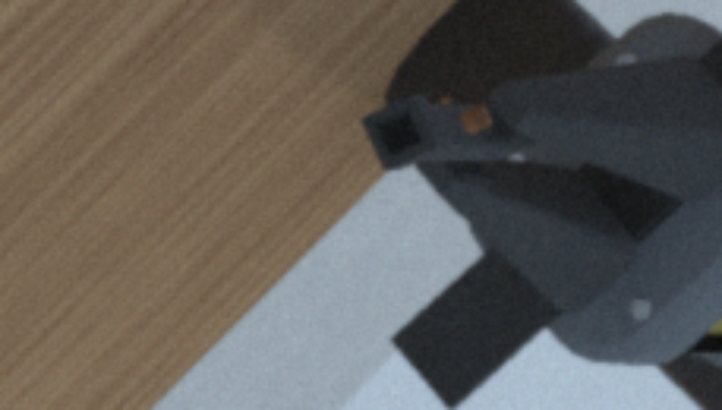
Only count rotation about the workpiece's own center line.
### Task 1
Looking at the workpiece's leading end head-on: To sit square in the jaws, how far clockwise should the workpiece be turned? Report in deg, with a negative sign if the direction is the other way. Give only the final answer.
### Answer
-17
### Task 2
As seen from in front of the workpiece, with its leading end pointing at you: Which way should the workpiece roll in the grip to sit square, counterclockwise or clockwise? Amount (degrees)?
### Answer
counterclockwise, 17 deg
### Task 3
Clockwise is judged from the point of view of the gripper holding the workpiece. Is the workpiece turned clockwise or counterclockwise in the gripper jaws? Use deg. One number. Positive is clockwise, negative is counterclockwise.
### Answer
-17
